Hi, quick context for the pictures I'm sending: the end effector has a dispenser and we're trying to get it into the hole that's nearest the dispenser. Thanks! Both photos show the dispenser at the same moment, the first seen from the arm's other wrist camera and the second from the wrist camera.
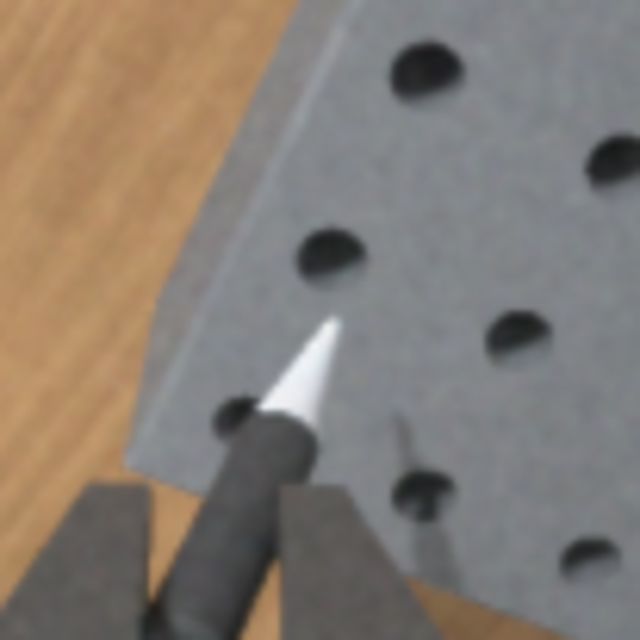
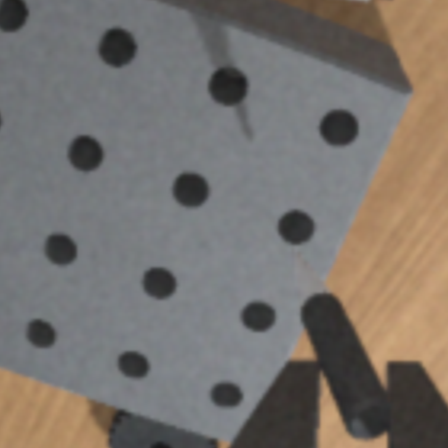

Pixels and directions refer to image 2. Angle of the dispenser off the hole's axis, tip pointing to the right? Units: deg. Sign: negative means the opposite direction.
-12.5
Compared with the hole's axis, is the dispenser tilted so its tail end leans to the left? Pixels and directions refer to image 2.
No
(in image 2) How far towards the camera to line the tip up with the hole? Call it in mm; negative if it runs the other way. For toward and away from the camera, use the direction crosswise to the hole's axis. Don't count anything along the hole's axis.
-1.2
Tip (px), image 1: (334, 324)
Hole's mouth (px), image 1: (332, 260)
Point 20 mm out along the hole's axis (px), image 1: (333, 333)
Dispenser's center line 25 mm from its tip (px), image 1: (286, 428)
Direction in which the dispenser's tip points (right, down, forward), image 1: [0.27, -0.50, 0.82]
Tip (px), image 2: (293, 250)
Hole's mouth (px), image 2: (296, 227)
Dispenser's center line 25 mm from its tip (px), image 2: (317, 303)
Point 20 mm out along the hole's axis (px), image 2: (294, 264)
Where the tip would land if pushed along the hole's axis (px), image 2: (294, 223)
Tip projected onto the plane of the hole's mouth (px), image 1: (333, 269)
